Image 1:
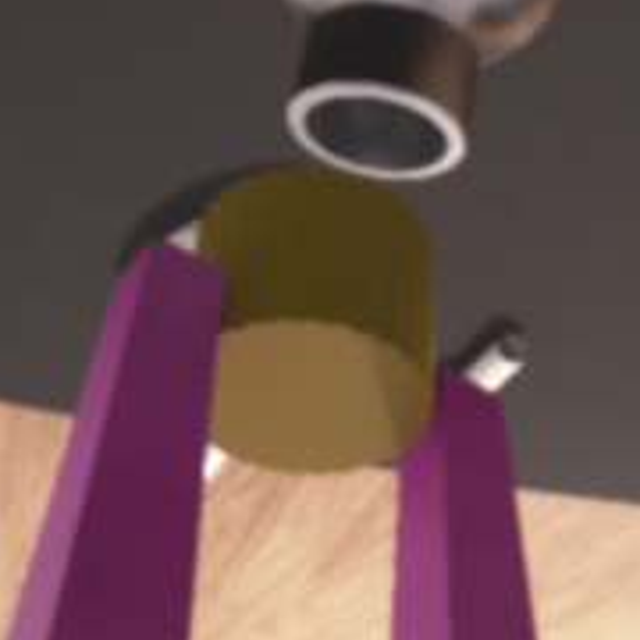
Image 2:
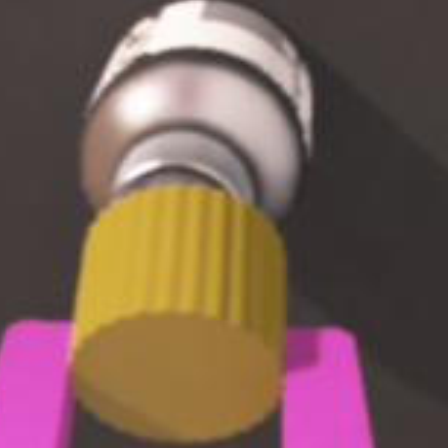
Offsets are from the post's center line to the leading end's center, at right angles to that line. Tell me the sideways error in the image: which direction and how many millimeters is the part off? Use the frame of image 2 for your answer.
Right, 1.8 mm

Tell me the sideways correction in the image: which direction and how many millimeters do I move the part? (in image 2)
Left, 1.8 mm

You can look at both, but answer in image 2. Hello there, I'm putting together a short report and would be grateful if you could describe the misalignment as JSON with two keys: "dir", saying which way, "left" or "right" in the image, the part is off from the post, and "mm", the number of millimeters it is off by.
{"dir": "right", "mm": 1.8}

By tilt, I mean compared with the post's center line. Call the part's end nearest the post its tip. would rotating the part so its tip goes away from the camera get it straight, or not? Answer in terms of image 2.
yes

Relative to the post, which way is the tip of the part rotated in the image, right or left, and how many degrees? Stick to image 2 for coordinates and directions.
Left, 6 degrees

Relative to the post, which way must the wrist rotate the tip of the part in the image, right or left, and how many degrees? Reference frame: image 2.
Right, 6 degrees

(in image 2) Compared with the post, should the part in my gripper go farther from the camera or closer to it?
It should go farther from the camera.

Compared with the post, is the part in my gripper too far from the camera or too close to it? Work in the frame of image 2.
It's too close to the camera.
